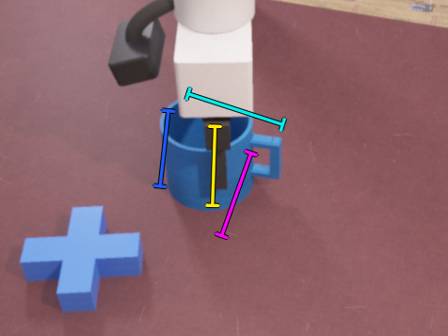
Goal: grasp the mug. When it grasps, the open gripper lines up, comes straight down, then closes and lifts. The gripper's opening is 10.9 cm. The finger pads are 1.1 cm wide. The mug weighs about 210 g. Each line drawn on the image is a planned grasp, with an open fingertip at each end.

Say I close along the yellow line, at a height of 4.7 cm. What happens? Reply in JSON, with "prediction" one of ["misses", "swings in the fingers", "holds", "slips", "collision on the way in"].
{"prediction": "holds"}
